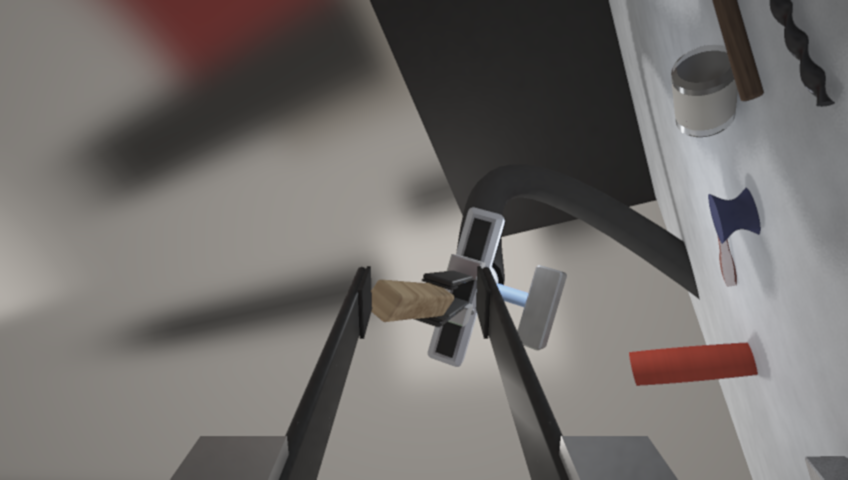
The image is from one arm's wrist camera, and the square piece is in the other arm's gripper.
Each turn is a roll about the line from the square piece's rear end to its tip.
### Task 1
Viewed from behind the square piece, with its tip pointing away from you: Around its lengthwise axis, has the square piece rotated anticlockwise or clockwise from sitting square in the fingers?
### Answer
anticlockwise

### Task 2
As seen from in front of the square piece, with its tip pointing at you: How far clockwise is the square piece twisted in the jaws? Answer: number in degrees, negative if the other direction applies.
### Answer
+18

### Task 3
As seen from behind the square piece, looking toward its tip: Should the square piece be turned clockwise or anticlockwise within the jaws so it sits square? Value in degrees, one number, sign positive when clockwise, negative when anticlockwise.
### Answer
+18

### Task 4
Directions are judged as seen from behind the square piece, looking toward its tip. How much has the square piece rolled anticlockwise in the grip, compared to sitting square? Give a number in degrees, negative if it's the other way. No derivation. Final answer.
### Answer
+18
